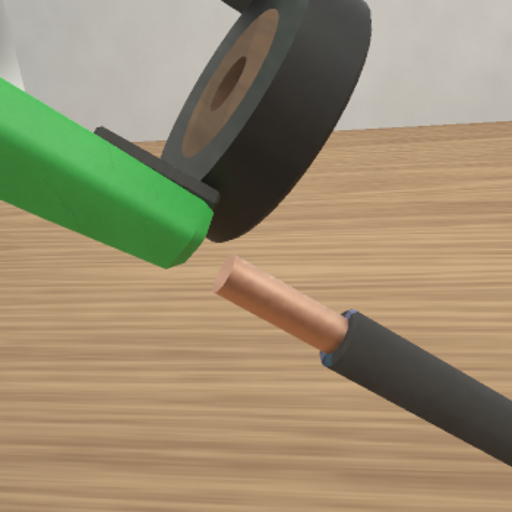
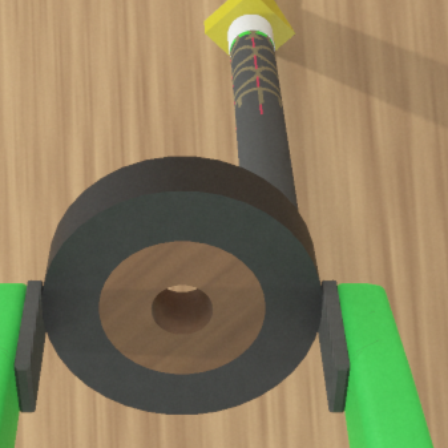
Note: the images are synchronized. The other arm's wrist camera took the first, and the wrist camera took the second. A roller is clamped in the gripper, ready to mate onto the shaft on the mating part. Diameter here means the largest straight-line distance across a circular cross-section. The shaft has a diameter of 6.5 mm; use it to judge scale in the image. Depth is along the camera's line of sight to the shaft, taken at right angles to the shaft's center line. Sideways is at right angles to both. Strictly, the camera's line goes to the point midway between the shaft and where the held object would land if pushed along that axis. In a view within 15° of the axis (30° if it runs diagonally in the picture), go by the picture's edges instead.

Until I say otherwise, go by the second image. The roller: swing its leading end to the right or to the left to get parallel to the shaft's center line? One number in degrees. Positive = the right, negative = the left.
0

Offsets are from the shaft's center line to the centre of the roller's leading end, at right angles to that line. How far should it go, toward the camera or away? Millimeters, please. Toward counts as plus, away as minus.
-17.6 mm

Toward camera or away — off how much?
17.6 mm toward the camera.

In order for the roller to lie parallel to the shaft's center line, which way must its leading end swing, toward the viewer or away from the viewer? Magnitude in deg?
Toward, 3°

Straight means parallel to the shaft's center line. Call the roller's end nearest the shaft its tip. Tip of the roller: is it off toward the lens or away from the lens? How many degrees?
Away from the lens, 3°
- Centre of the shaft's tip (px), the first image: (223, 273)
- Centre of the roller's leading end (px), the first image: (286, 125)
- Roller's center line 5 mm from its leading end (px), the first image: (257, 104)
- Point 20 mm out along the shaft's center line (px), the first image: (101, 205)
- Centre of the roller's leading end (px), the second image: (182, 268)
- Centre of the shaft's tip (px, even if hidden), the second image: (284, 336)
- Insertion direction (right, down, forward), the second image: [0.00, -0.55, 0.83]
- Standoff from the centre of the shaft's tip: 3.2 mm
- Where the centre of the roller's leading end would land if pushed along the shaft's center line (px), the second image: (182, 254)
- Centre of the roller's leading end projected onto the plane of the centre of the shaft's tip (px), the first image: (304, 137)
